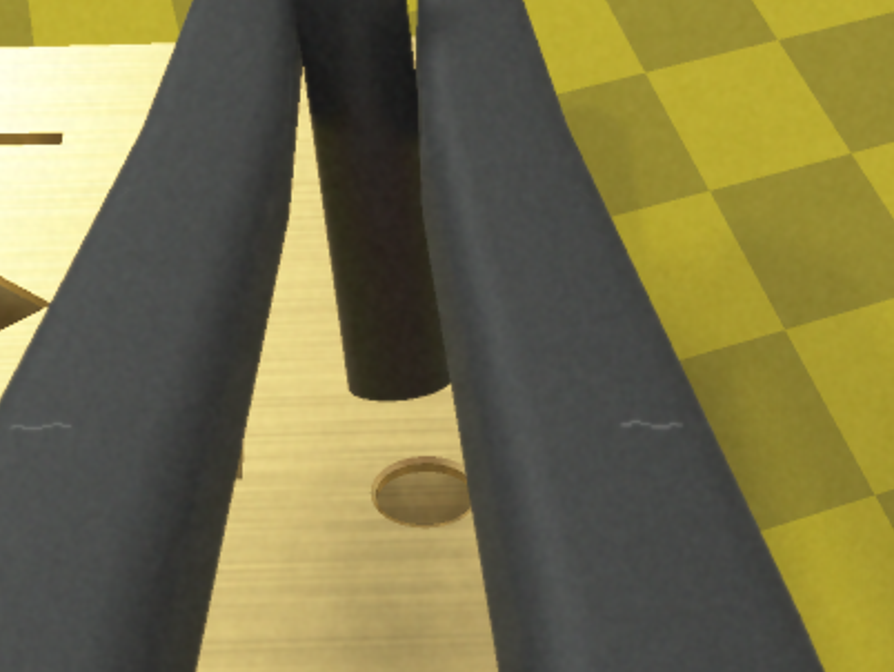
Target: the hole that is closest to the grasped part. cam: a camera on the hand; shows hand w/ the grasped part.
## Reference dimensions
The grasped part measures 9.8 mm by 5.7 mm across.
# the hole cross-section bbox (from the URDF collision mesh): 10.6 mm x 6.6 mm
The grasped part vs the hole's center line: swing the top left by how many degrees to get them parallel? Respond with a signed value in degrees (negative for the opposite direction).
-6.0
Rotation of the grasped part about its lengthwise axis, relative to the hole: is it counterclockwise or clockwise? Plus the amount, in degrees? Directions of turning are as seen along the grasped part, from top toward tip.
clockwise, 0.6°
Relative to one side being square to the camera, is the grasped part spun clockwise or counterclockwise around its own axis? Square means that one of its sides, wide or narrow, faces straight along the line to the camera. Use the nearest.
clockwise
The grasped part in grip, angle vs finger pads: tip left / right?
right
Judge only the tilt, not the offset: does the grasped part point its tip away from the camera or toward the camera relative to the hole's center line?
toward
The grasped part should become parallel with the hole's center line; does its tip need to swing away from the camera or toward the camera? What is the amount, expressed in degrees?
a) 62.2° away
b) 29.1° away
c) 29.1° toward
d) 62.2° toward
b
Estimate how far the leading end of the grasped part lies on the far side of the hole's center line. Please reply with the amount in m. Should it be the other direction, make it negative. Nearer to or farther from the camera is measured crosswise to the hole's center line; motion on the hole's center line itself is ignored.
-0.001
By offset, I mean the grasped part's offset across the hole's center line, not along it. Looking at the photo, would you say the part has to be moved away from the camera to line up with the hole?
Yes
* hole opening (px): [425, 491]
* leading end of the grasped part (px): [400, 382]
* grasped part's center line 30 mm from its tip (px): [360, 81]
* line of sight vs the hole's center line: 23.6°
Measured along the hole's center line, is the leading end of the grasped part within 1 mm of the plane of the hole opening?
no
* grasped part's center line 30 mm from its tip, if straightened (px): [395, 194]
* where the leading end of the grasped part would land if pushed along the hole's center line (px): [402, 504]
